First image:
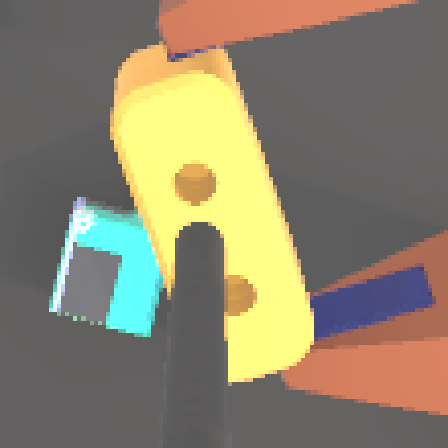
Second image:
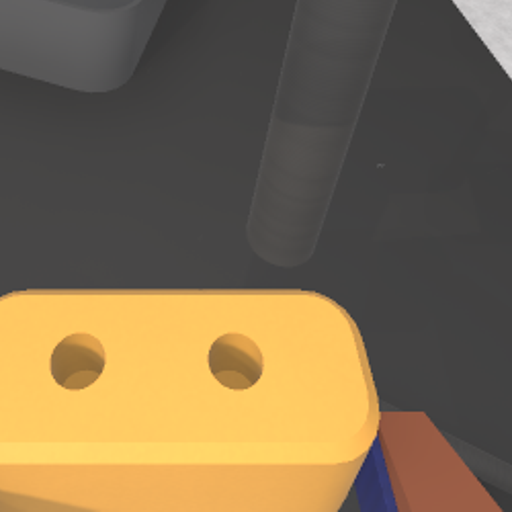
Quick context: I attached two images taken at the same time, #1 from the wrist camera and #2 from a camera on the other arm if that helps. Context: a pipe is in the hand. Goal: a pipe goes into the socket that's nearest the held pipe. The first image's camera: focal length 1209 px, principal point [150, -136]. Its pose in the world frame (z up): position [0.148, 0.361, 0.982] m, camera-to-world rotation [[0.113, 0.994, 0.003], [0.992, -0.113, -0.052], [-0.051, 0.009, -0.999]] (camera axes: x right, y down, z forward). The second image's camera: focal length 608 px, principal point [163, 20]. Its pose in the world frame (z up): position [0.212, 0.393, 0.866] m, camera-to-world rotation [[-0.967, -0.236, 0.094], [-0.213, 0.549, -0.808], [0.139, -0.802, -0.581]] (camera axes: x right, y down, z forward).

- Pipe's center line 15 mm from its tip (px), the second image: [310, 127]
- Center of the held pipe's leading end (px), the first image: [200, 245]
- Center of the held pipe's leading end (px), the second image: [280, 236]
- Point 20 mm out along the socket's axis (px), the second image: [248, 270]
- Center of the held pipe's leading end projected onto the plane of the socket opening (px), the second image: [256, 367]
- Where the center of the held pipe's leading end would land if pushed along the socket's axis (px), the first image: [195, 167]
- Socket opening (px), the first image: [195, 183]
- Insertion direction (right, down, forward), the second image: [0.00, 0.81, 0.58]
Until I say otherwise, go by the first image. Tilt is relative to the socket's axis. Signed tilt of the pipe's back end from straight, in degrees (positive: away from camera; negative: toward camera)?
-3.2°
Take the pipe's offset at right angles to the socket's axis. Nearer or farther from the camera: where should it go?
farther
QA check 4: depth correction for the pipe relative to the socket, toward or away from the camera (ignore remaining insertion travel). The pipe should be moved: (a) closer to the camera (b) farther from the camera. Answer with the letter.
b
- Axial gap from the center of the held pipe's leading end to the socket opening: 27.4 mm
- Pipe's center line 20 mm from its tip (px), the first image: [198, 311]
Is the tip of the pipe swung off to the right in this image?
Yes.
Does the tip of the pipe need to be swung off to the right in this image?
No.
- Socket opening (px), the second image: [235, 360]
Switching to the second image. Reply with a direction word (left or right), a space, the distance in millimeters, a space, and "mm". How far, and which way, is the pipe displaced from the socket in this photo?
right 2.7 mm
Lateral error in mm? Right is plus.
2.7 mm
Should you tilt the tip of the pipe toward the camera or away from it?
away
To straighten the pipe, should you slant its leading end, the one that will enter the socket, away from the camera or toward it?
away
